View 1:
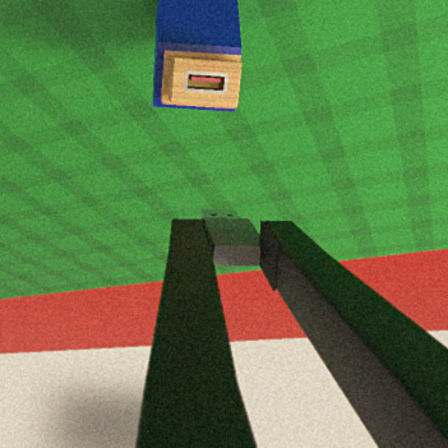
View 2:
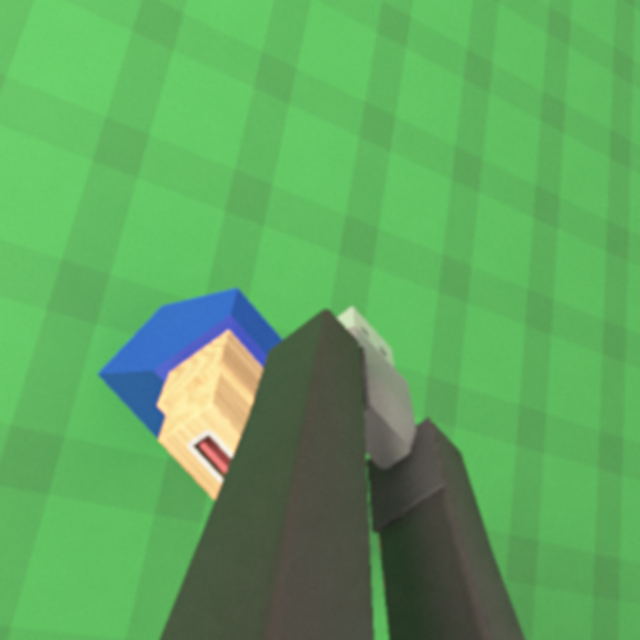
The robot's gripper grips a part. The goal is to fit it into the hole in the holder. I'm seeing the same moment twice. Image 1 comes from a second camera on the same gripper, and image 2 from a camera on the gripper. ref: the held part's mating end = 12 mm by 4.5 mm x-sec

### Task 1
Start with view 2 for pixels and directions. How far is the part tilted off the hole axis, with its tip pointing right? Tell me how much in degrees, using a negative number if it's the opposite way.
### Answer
0.0
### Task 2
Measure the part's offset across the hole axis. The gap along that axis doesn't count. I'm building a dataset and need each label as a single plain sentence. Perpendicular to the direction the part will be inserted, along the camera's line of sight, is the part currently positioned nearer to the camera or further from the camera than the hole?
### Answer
It is positioned nearer to the camera.
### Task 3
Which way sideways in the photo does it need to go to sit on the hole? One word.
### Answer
left
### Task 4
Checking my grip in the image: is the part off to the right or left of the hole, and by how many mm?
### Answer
Right, 26.8 mm
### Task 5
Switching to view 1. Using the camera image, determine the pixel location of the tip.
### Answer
[218, 215]
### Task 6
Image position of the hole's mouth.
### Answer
[206, 82]
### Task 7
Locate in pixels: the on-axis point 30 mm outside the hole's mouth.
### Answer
[220, 90]
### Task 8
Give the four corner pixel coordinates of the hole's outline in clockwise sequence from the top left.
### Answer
[188, 74], [225, 76], [223, 90], [187, 88]
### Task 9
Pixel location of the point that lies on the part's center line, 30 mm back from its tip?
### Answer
[235, 252]
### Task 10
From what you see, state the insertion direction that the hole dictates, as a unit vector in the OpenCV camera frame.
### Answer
[0.00, -0.19, 0.98]
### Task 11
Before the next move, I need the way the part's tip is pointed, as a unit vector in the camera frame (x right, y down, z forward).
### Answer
[0.00, -0.19, 0.98]
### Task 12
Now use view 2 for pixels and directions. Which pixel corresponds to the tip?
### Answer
[363, 334]
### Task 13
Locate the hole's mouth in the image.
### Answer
[218, 459]
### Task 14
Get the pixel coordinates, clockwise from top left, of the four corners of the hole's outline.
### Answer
[191, 445], [208, 433], [245, 474], [228, 485]
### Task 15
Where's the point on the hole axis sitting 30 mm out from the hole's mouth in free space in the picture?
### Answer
[196, 565]
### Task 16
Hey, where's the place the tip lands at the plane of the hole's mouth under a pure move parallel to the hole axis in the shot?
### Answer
[362, 320]
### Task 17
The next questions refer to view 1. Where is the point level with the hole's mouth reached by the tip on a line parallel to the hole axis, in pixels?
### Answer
[216, 210]
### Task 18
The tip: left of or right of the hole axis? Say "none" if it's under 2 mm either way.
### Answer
Right
